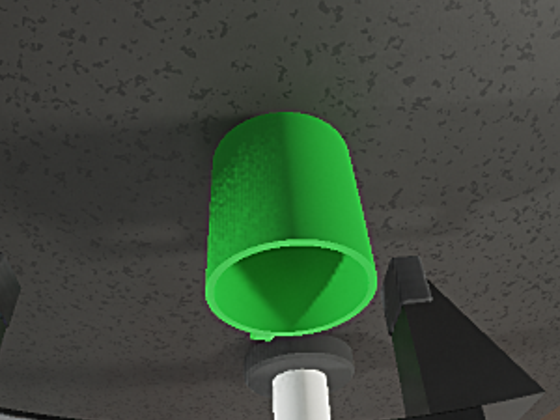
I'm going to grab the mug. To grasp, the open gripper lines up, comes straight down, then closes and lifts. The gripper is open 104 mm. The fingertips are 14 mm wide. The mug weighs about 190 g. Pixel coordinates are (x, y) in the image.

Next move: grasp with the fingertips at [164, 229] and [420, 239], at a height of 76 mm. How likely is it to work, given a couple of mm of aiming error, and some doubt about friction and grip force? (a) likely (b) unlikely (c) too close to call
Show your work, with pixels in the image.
Way in: clear.
The fingers overlap it by 6 mm from their tips.
They meet a corner or a slope.
That's too steep for friction to hold.
Answer: b
